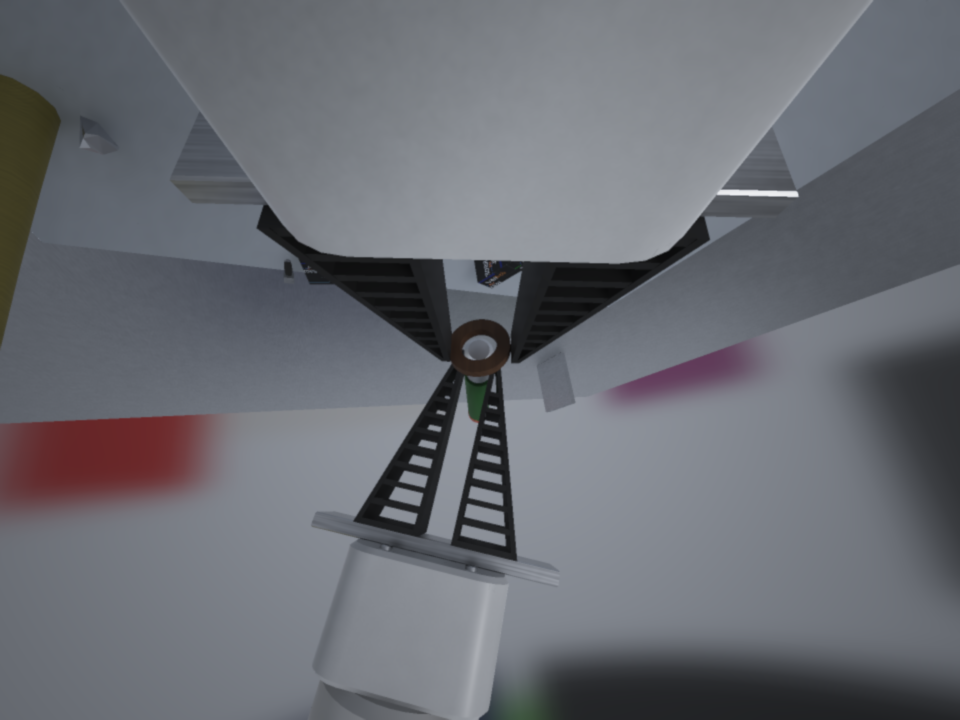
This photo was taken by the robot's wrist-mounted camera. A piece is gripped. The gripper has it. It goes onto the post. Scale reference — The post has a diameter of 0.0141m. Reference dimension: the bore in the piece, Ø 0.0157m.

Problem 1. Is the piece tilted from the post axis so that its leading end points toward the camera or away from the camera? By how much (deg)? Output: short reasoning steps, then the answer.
Leading end at [479, 350]
10 mm back along its center line: [476, 336]
If it were straight, that would be at [480, 340]
The difference has a component of 4.4 px away from the camera
At about 2.23 px/mm, that's 4.4 / 2.23 = 2.0 mm
Its tail end leans asin(2.0 / 10) = 12° that way, so its leading end points toward the camera
Answer: Toward, 12 deg
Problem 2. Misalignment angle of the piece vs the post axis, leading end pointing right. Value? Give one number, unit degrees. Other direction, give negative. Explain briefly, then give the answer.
Leading end at [479, 350]
10 mm back along its center line: [476, 336]
If it were straight, that would be at [480, 340]
The difference has a component of 3.8 px left
At about 2.44 px/mm, that's 3.8 / 2.44 = 1.6 mm
Its tail end leans asin(1.6 / 10) = 9° that way, so its leading end points right
Answer: 9
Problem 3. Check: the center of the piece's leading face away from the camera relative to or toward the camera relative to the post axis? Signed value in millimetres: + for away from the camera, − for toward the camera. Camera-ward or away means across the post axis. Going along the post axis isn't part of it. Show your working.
Leading end at [479, 350], post at [478, 349]
Gap along the axis ≈ 15.0 mm
Pushed straight on, it lands at [479, 362]
Its miss has a component of 12.0 px toward the camera
Scale that way ≈ 1.95 px/mm
Offset = 12.0 / 1.95 = 6.2 mm
Answer: -6.2
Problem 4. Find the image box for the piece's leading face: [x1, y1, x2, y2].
[449, 325, 510, 377]
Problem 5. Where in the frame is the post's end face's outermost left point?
[468, 349]
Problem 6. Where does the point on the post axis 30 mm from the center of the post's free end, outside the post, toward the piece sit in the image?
[479, 321]
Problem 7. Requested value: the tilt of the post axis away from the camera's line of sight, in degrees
22 deg
